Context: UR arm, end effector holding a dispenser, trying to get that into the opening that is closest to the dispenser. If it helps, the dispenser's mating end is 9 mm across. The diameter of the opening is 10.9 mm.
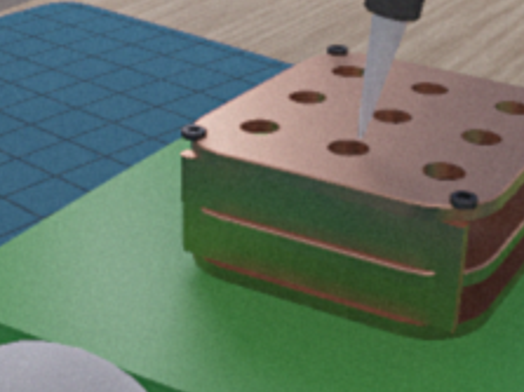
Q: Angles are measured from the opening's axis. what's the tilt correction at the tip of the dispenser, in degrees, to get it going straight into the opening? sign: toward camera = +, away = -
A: -5.2°
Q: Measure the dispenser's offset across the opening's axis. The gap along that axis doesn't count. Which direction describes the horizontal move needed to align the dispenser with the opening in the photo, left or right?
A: Left
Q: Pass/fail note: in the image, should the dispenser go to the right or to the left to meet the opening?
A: To the left
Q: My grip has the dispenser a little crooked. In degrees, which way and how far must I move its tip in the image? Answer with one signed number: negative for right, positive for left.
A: -10.6°
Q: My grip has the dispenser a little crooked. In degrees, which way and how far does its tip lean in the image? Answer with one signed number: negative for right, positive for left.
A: 10.6°
